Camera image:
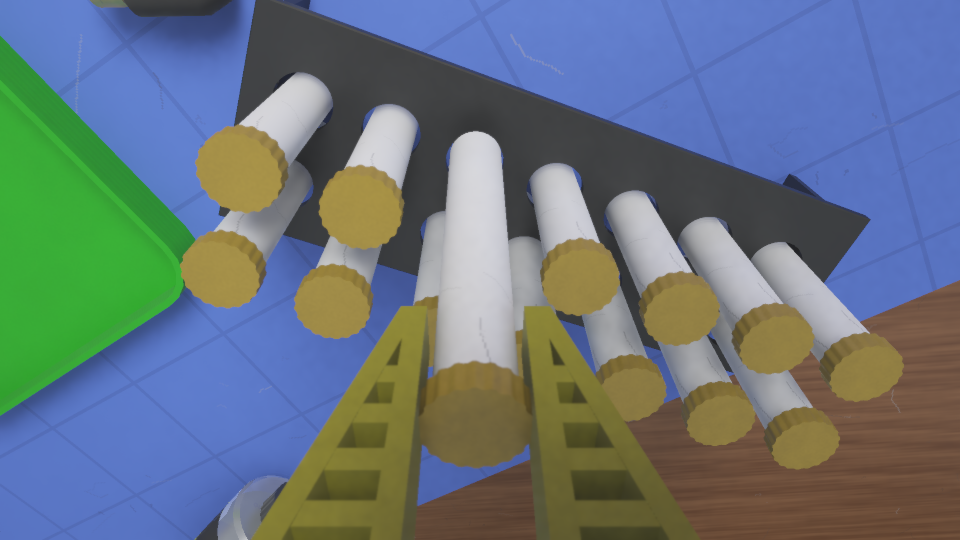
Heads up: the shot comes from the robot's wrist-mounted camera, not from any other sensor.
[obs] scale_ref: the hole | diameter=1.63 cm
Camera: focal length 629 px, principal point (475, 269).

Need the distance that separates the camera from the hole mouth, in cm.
17.9 cm
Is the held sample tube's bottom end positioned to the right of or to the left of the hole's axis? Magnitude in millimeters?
0.2 mm right
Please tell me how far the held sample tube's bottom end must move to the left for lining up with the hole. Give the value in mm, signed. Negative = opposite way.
0.2
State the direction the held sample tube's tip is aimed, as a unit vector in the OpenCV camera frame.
[0.00, -0.57, 0.82]
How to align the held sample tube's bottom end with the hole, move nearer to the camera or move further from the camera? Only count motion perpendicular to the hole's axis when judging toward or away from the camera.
Further
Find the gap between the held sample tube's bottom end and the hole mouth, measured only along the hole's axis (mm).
8.9
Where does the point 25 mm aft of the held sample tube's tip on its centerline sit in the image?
(475, 199)
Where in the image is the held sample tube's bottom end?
(475, 154)
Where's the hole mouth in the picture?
(474, 162)
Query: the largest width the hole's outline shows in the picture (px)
58
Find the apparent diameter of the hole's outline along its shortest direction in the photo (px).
55
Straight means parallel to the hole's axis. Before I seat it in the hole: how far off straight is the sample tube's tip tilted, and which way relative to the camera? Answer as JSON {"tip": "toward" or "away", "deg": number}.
{"tip": "toward", "deg": 5}
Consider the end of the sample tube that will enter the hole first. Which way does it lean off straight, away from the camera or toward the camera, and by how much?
Toward the camera, 5°
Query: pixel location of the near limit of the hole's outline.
(474, 134)
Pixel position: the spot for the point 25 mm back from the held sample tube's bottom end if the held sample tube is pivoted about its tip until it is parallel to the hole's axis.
(475, 190)
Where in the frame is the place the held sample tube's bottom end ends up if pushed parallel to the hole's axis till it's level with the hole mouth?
(475, 143)
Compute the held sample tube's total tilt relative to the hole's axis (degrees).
5
